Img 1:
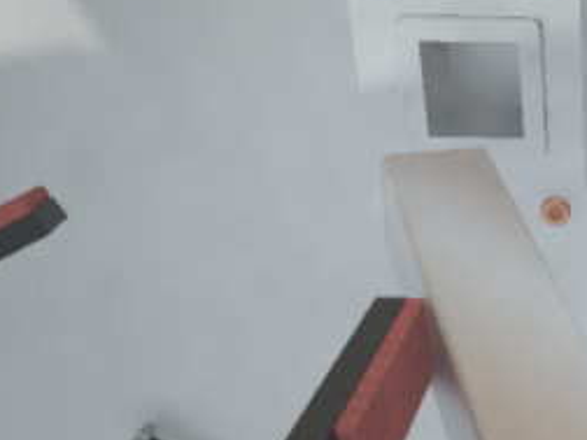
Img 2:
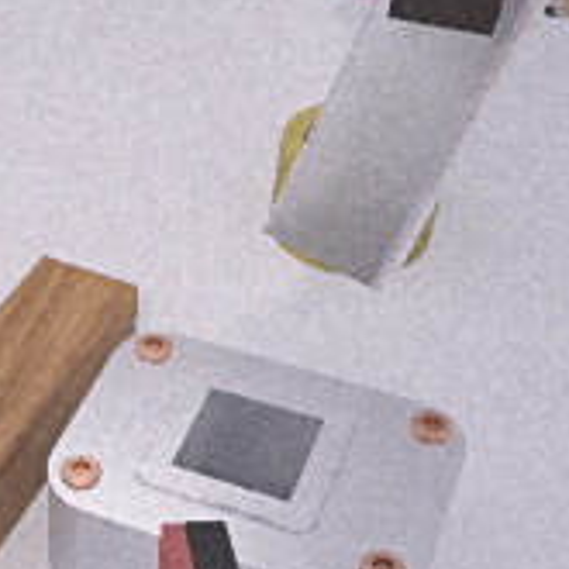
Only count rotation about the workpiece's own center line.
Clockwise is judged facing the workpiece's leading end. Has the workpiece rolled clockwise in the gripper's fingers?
no

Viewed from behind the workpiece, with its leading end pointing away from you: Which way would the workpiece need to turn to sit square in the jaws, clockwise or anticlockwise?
anticlockwise
